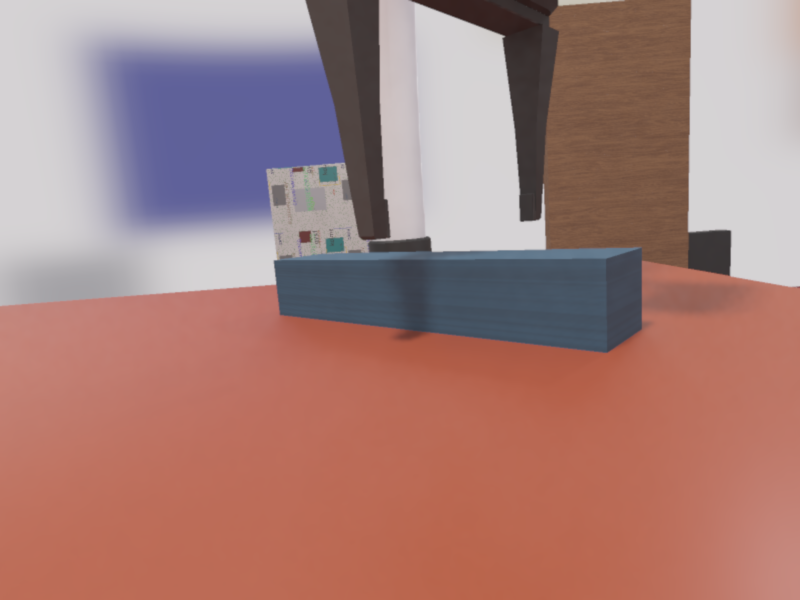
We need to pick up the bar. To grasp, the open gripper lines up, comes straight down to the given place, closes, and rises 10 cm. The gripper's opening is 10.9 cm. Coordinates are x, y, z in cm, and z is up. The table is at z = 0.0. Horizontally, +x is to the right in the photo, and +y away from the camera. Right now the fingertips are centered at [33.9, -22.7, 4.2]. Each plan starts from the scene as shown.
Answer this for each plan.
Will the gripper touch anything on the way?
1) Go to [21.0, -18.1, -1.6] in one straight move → Yes
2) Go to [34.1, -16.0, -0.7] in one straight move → Yes
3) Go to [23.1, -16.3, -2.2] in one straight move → Yes
